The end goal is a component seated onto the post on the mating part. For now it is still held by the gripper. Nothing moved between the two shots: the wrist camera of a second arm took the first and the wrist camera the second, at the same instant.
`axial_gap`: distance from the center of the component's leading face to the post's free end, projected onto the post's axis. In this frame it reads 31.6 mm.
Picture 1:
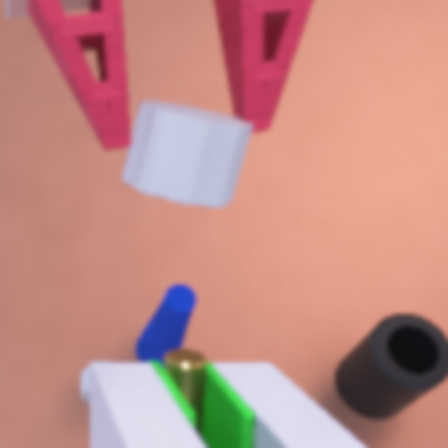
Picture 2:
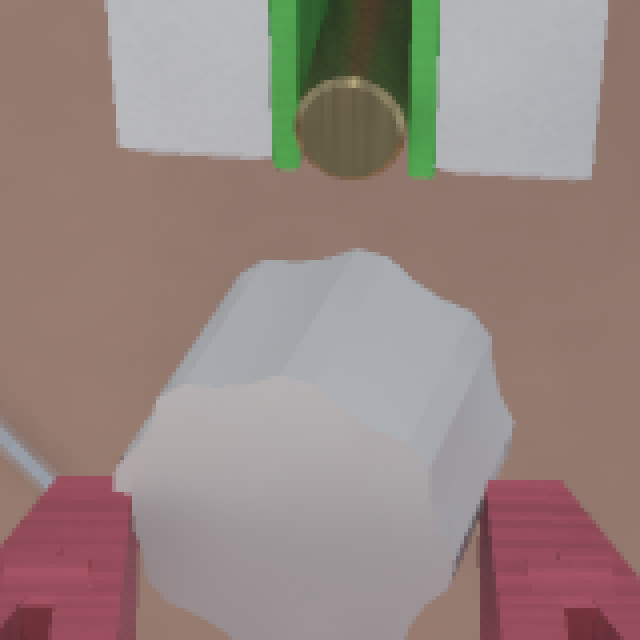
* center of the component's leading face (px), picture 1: (175, 191)
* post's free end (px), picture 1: (186, 356)
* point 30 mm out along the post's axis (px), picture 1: (198, 202)
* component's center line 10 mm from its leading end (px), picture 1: (189, 137)
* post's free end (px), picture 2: (349, 132)
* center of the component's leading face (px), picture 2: (355, 391)
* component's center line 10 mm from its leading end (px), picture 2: (305, 483)
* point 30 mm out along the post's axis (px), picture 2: (295, 354)
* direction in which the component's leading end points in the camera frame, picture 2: [0.28, -0.59, 0.75]
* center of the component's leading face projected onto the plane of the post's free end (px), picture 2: (402, 152)
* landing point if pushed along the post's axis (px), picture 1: (164, 353)
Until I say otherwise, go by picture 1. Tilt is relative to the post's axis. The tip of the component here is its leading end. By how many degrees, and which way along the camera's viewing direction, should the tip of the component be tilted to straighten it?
3° away from the camera
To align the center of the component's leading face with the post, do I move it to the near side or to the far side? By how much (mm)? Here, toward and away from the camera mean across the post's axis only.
0 mm
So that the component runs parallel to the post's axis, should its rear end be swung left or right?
left
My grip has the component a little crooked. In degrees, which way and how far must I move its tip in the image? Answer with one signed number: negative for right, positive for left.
-10°
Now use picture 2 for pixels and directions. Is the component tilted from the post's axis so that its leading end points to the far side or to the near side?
near side
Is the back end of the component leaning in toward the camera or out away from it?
away
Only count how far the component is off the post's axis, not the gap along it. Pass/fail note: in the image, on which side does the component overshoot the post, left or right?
Right
